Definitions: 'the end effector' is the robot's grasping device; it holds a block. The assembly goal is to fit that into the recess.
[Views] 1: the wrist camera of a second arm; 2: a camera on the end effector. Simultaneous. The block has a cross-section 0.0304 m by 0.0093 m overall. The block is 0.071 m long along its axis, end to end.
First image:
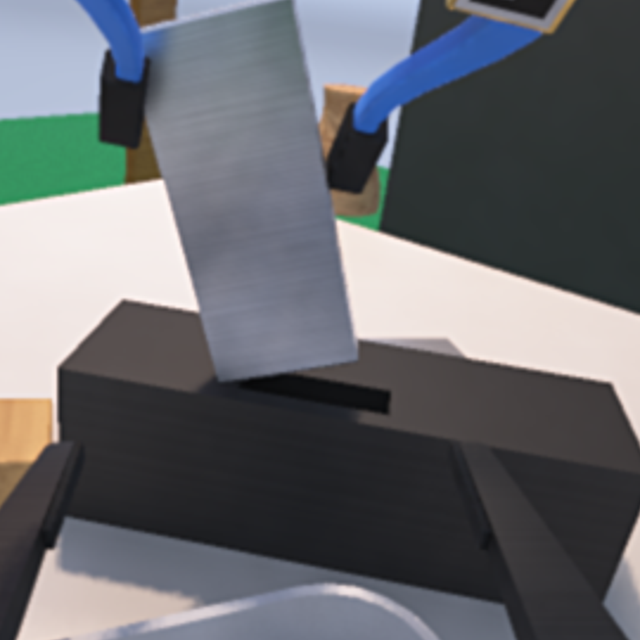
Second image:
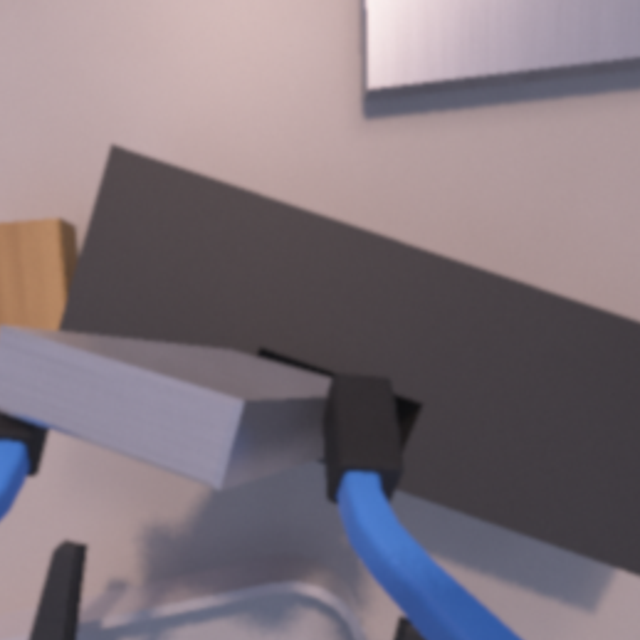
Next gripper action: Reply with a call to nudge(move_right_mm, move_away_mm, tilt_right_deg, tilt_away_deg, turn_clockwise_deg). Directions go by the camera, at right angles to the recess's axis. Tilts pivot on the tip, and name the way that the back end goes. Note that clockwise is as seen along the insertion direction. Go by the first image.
nudge(6.5, -0.4, 19, 1, 4)
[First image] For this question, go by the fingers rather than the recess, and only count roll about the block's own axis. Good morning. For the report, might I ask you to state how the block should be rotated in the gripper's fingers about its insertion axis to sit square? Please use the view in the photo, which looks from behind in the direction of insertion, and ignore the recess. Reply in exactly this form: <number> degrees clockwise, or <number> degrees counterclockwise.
10 degrees counterclockwise
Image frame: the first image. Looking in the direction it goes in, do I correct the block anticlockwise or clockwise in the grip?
anticlockwise
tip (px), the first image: (289, 364)
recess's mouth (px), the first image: (316, 389)
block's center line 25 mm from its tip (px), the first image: (264, 256)
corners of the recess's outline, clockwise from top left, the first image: (248, 365), (391, 390), (389, 415), (237, 388)
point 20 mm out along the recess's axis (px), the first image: (329, 305)
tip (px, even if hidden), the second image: (298, 395)
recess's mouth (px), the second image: (329, 404)
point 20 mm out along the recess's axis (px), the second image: (337, 416)
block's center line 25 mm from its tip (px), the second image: (251, 397)
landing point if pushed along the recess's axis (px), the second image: (297, 393)
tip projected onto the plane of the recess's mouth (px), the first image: (286, 384)
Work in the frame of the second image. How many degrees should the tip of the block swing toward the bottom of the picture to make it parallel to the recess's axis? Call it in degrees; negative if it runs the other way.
-4
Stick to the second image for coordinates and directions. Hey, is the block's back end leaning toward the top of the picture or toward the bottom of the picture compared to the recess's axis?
up
